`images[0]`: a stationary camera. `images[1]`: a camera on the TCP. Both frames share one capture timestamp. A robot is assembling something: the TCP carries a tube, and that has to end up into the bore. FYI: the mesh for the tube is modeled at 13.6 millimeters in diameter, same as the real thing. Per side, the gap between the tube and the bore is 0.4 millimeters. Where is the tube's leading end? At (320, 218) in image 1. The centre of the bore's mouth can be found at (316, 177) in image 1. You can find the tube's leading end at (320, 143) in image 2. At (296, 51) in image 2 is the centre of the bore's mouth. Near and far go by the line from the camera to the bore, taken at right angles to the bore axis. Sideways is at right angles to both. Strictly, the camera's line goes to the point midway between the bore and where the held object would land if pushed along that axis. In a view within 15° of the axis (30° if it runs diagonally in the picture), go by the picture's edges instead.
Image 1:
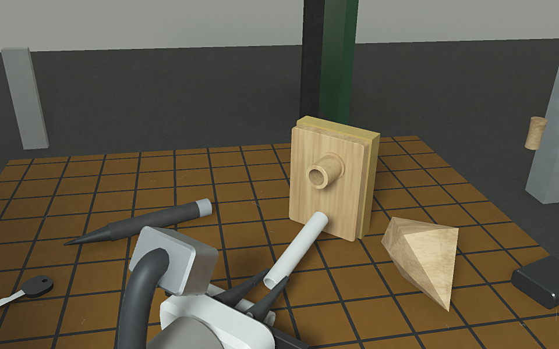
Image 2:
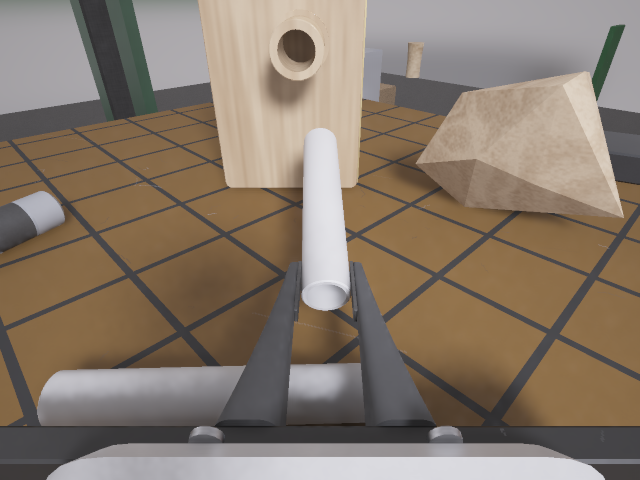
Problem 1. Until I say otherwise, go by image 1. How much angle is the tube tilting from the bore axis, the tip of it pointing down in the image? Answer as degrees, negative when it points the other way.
-9.3
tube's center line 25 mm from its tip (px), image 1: (306, 237)

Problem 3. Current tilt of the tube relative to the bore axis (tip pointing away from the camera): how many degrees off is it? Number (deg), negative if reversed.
-8.5
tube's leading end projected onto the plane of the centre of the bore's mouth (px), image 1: (323, 216)
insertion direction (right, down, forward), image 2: [0.00, -0.55, 0.84]
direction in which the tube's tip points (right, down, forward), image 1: [0.52, -0.56, 0.65]
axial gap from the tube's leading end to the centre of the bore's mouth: 4 mm

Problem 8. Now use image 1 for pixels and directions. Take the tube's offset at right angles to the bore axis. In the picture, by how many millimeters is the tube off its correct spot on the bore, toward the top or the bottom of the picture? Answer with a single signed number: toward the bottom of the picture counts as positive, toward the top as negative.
+28 mm

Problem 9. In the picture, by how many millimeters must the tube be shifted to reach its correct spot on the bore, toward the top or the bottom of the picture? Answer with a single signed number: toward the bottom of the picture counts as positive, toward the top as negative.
-28 mm
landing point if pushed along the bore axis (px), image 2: (320, 139)
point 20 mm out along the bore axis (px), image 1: (303, 186)
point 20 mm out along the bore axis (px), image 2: (292, 58)

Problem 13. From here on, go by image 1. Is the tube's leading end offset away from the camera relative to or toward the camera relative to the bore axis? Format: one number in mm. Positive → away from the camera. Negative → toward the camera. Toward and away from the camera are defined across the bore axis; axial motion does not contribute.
+20

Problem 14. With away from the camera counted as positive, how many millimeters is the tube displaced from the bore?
20 mm
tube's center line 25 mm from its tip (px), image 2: (321, 179)

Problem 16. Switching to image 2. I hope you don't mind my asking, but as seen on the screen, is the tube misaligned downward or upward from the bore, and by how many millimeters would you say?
Downward, 34 mm
